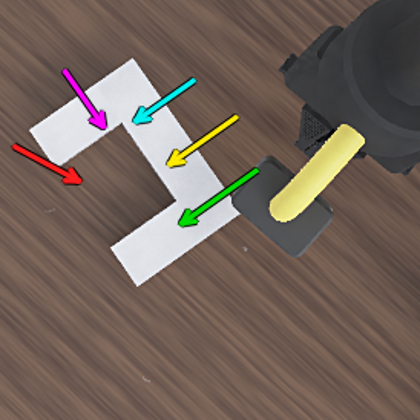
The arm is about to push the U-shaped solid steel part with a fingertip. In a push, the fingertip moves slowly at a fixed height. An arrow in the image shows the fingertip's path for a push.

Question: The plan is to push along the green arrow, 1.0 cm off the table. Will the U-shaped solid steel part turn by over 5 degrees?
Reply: Yes.
